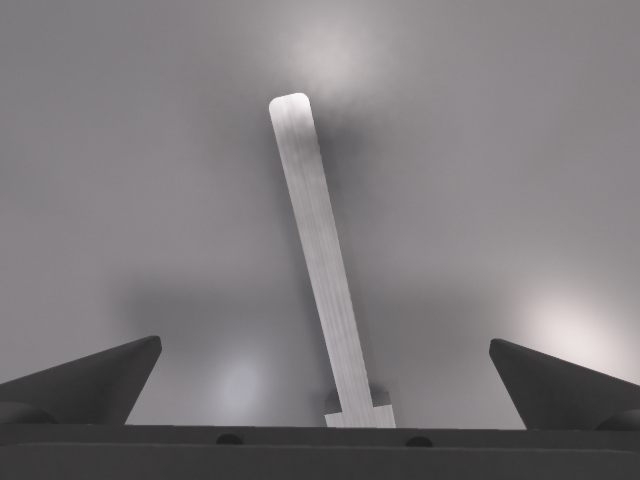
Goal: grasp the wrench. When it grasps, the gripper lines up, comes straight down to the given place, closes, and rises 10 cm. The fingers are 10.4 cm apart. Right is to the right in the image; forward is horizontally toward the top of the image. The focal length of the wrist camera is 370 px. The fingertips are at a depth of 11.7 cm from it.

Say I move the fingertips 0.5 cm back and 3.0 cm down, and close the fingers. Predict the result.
The fingers miss it, and close on air.

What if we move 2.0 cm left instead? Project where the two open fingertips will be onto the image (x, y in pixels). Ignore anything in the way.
(98, 343) and (425, 346)

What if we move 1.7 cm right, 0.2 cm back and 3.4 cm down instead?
(238, 298) and (496, 300)
